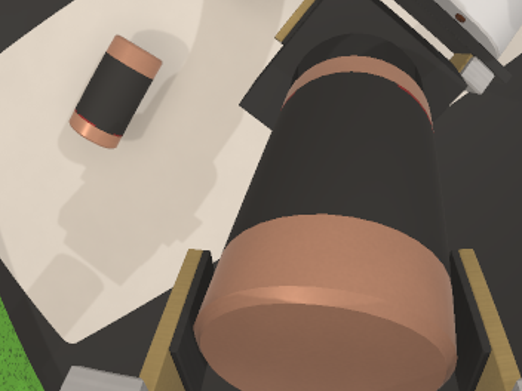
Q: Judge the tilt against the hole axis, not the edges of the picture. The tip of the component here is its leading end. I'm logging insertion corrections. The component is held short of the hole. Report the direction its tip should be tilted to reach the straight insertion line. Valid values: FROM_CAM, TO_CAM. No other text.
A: FROM_CAM
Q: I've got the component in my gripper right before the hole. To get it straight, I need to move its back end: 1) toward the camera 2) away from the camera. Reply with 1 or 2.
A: 1
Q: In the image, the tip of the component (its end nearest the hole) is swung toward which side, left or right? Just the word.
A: right
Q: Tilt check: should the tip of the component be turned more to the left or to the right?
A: left
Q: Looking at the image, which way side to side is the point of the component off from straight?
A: Right
